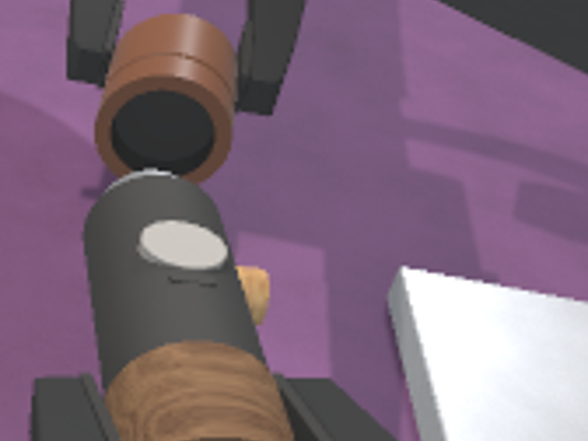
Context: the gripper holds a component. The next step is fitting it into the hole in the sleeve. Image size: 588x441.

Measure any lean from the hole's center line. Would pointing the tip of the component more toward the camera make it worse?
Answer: No

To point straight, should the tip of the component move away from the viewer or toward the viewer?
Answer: toward

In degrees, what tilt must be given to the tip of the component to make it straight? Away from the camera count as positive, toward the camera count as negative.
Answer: -2.7°

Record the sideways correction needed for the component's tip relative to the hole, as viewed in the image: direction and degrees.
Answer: Right, 11.4°

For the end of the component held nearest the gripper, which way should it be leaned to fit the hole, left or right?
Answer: left

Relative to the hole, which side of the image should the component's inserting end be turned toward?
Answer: Right

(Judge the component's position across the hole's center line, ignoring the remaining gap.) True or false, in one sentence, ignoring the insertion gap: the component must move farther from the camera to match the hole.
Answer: True, it must move farther from the camera.
